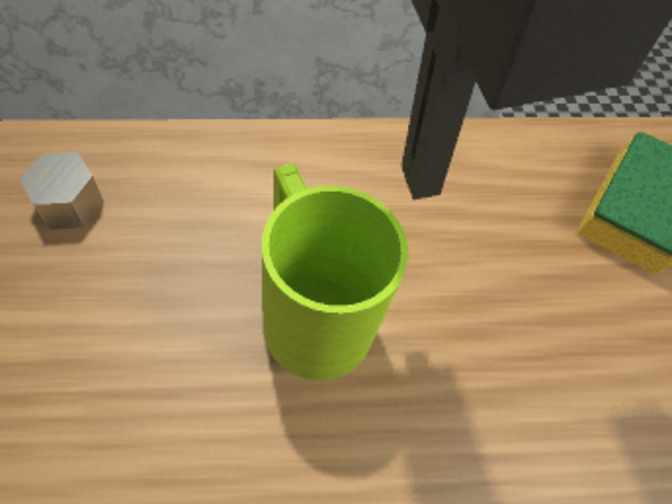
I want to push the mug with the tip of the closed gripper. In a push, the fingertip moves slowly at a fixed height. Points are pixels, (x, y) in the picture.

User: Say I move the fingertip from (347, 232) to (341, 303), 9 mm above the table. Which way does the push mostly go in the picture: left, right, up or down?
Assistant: down

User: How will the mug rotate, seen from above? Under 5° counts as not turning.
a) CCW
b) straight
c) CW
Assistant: c
